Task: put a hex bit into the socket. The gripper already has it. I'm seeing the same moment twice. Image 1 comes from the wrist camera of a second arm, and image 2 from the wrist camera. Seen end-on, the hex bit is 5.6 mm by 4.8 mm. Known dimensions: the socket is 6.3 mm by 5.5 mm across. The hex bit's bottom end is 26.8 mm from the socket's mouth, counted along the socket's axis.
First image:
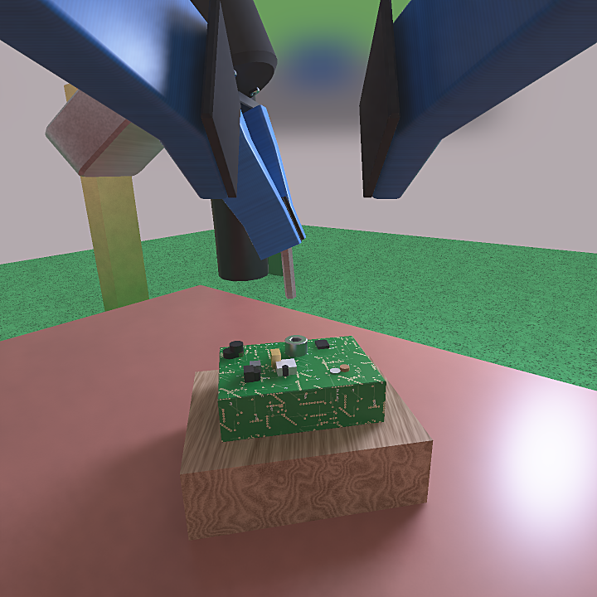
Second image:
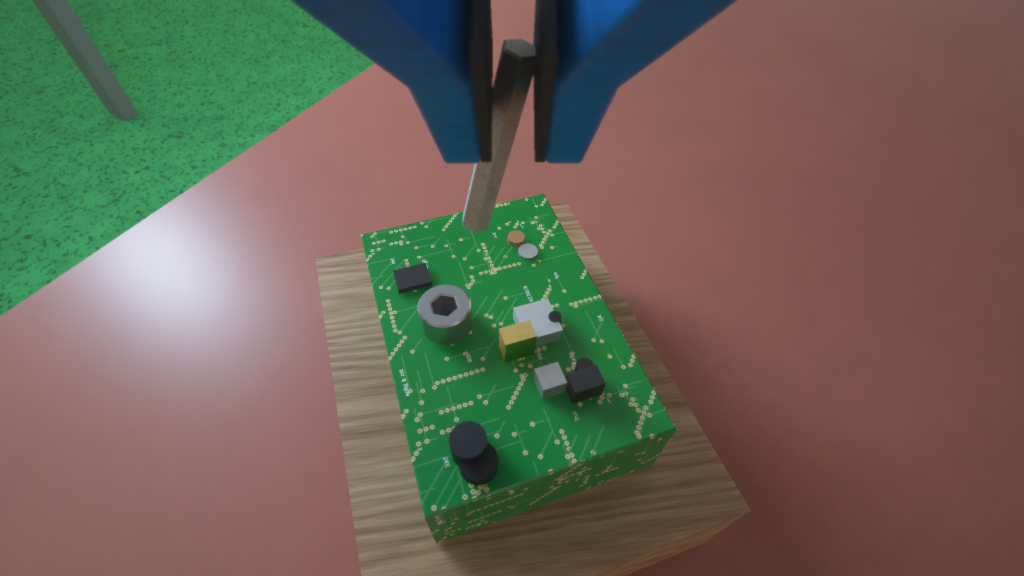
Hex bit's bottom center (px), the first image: (290, 296)
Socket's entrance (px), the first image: (295, 339)
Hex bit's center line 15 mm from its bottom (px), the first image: (288, 270)
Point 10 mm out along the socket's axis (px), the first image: (295, 322)
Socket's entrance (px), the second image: (444, 304)
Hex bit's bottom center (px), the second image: (474, 223)
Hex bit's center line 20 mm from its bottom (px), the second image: (497, 137)
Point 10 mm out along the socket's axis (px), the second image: (440, 277)
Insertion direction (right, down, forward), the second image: [-0.02, 0.61, 0.79]
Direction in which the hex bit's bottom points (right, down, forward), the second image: [-0.24, 0.58, 0.78]
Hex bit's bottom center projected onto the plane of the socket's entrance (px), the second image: (479, 306)
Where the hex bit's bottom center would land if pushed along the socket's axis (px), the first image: (292, 345)

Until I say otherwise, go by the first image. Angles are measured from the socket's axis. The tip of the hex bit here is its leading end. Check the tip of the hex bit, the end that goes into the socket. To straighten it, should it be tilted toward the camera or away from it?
Toward the camera

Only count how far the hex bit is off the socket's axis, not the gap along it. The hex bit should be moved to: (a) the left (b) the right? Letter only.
b

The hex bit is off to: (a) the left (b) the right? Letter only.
a

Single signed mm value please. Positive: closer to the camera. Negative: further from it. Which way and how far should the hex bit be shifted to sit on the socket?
-7.9

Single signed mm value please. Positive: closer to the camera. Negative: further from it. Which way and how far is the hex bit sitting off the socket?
7.9

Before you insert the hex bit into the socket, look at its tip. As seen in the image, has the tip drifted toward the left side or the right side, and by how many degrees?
The right side, 3 degrees

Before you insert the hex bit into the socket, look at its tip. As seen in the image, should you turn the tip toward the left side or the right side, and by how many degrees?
The left side, 3 degrees

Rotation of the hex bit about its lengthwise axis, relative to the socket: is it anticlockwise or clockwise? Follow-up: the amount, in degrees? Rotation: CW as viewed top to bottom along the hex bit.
19° clockwise

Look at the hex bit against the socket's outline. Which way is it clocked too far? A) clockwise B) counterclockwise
A

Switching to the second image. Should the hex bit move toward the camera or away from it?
away

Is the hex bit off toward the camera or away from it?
toward

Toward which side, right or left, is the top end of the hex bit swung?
right

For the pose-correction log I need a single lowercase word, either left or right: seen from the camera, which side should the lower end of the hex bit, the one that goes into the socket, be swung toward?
right

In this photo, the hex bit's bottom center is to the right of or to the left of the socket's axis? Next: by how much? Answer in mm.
8.0 mm right

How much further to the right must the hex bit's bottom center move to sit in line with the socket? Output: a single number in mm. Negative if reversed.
-8.0
